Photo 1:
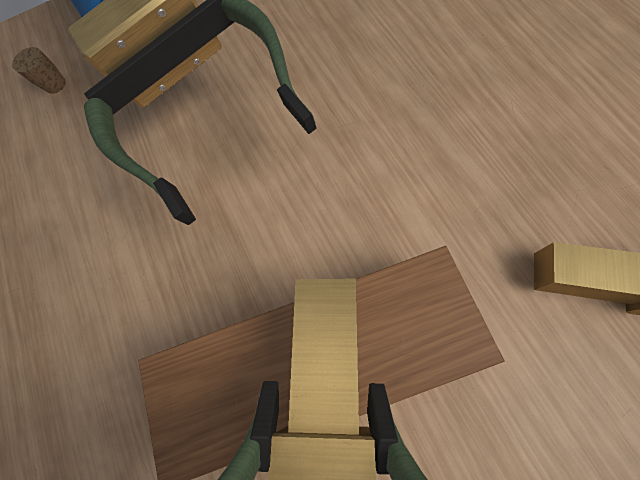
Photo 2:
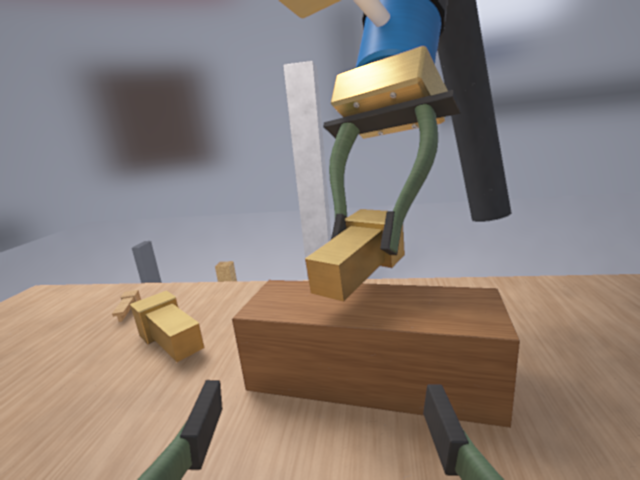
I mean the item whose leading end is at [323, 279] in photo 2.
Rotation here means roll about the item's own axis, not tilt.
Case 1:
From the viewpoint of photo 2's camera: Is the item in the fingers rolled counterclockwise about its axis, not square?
No
